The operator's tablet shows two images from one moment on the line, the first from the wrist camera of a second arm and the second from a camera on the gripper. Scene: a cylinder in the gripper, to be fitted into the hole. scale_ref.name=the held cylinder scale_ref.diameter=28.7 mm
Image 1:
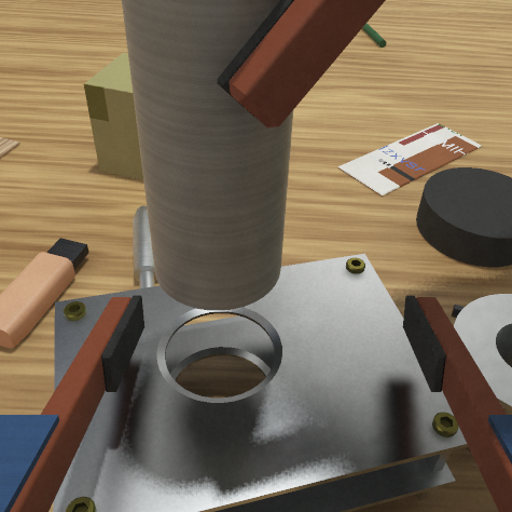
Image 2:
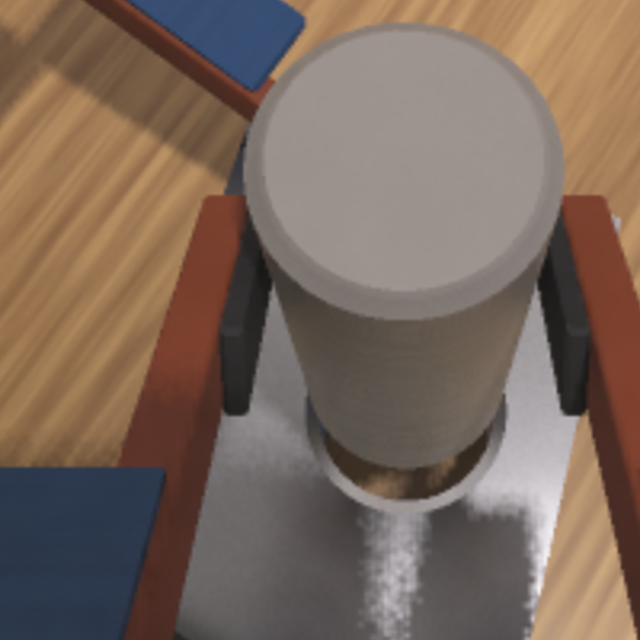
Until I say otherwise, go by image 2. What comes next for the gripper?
It's lined up and straight, so slide it straight in.
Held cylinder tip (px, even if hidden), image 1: (218, 271)
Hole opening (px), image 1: (220, 349)
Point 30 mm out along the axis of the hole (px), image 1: (218, 265)
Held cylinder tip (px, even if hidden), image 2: (405, 368)
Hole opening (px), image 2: (405, 408)
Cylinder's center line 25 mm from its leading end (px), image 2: (405, 322)
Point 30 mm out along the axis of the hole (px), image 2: (405, 365)
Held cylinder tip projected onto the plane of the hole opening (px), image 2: (405, 409)
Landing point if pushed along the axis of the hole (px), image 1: (220, 349)
